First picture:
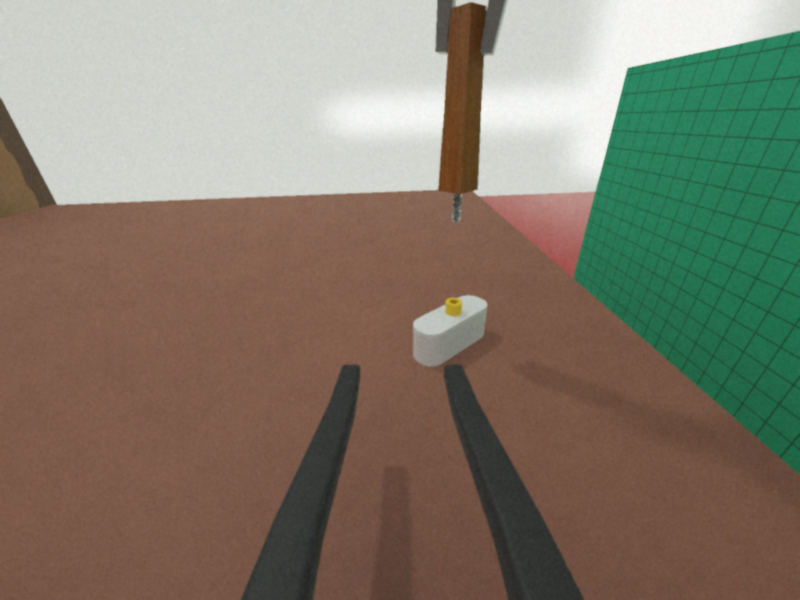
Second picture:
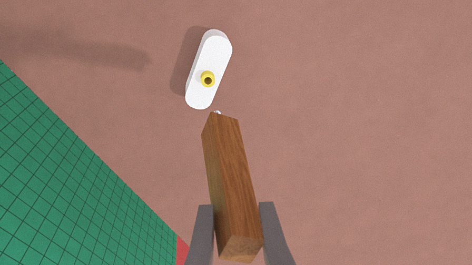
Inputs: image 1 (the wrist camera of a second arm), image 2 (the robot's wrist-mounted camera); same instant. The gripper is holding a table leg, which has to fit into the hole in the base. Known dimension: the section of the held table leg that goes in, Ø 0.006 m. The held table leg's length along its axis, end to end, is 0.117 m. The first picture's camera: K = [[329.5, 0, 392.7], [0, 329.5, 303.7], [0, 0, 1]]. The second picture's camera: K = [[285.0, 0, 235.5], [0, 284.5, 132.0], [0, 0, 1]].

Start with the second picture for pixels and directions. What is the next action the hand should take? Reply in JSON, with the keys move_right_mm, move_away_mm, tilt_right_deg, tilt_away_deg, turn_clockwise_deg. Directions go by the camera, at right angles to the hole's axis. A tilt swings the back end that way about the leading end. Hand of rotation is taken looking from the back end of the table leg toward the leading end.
{"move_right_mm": -2.5, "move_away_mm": -2.2, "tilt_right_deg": 0, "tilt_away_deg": 0, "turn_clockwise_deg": 0}
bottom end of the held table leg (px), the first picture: (456, 221)
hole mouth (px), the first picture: (454, 301)
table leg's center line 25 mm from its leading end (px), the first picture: (458, 184)
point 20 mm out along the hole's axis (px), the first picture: (455, 279)
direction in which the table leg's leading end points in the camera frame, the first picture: [0.04, 0.87, 0.49]
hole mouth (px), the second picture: (208, 80)
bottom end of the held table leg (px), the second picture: (216, 113)
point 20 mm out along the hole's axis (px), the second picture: (209, 88)
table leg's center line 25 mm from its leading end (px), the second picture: (219, 130)
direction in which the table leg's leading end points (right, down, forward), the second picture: [-0.14, -0.50, 0.85]
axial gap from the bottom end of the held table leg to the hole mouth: 0.0650 m
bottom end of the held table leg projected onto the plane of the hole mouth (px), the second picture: (211, 82)
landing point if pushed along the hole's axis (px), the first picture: (451, 299)
